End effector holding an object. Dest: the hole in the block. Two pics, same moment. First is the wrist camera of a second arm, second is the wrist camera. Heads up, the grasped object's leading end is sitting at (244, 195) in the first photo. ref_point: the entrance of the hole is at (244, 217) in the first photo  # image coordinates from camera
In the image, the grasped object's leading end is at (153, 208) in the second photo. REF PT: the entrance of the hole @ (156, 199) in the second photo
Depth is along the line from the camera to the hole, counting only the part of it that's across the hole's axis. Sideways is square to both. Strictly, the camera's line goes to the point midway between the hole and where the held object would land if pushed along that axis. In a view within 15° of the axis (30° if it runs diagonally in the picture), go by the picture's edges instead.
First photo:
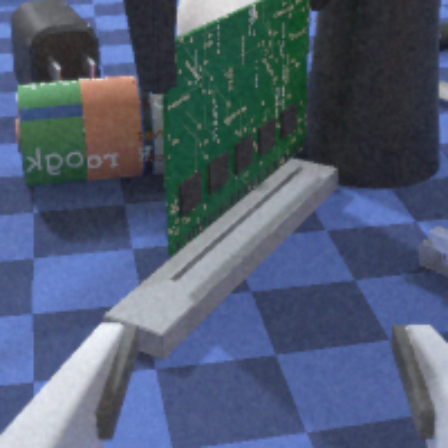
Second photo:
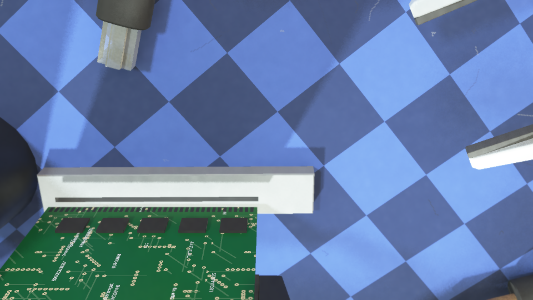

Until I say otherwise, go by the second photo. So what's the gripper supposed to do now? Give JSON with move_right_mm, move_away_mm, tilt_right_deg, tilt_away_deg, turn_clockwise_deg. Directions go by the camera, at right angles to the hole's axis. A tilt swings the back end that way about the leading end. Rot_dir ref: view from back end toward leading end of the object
{"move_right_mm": 0.0, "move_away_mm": -0.2, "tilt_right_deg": 0, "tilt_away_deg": 0, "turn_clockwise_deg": 0}
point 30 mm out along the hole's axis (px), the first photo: (245, 119)
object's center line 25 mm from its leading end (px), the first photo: (244, 112)
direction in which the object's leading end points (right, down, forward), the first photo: [-0.05, 0.88, 0.47]
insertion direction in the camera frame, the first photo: [-0.05, 0.88, 0.47]
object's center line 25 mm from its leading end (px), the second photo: (138, 245)
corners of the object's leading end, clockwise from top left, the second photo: (53, 206), (252, 206), (252, 210), (53, 210)
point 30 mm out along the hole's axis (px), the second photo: (139, 241)
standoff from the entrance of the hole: 7 mm
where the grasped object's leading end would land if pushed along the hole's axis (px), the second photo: (156, 199)
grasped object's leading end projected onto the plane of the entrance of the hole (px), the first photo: (244, 217)
